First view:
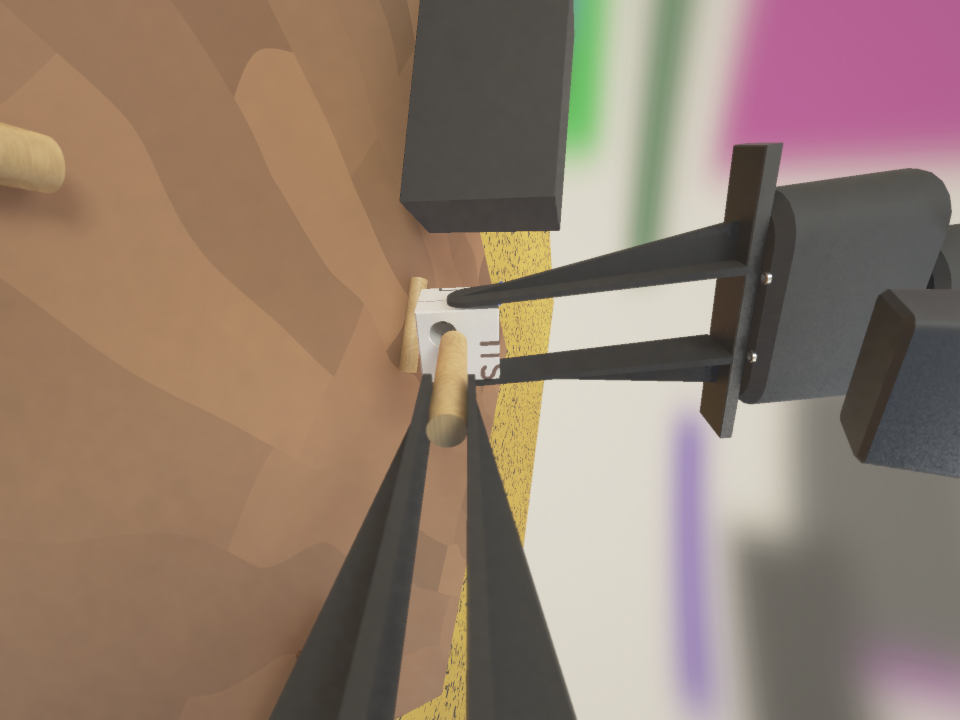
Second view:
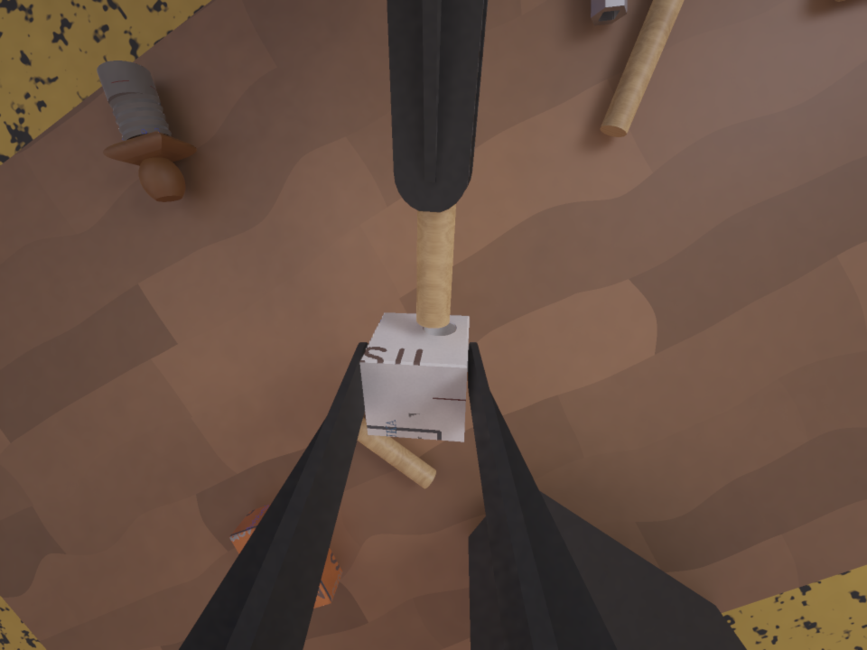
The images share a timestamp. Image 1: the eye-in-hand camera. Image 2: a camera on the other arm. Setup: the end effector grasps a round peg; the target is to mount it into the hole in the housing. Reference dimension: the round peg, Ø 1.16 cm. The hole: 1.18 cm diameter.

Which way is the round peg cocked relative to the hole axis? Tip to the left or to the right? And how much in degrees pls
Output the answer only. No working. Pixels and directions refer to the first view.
0°

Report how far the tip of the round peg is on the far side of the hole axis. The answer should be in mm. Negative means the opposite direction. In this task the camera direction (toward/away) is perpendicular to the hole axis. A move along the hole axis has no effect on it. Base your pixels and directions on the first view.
1.2

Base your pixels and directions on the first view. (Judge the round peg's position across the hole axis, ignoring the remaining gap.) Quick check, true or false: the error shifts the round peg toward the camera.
False

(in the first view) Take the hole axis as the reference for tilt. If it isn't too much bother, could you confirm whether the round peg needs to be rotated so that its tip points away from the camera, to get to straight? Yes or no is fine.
No

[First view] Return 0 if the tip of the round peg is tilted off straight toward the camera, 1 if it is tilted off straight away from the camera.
1

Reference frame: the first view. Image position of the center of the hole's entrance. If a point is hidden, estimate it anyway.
(443, 334)

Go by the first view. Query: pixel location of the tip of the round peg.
(453, 343)

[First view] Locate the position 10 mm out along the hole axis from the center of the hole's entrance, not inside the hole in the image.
(441, 344)

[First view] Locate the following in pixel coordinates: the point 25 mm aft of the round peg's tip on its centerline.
(451, 370)

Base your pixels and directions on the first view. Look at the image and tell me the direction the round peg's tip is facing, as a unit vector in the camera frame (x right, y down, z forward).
[-0.03, -0.43, 0.90]

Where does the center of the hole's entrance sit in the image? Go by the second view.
(439, 327)

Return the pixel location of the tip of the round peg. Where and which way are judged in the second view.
(433, 320)

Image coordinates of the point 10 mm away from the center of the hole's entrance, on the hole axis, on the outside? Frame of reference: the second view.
(439, 302)

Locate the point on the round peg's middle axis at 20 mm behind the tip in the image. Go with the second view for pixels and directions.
(434, 265)

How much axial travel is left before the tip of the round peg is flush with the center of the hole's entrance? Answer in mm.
5.3 mm

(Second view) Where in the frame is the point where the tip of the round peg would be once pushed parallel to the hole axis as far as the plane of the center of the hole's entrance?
(433, 333)

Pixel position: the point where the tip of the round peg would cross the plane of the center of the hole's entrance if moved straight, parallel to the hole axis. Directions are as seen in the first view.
(454, 338)

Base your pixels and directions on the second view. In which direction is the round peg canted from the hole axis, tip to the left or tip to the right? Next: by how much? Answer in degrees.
2° left

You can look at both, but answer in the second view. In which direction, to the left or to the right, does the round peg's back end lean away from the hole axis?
Right
